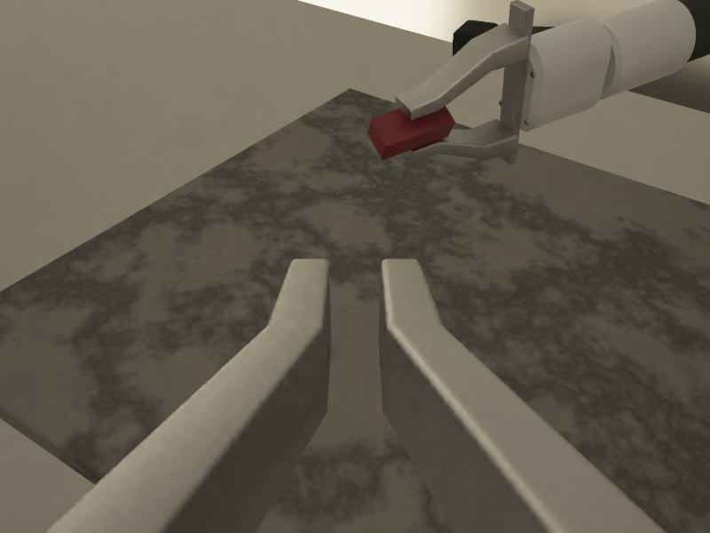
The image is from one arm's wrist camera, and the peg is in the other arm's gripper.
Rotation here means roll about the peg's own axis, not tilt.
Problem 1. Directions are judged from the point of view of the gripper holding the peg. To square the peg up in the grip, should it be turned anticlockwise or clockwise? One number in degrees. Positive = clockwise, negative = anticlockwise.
27
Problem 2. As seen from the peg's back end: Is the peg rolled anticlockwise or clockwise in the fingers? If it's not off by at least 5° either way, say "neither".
anticlockwise
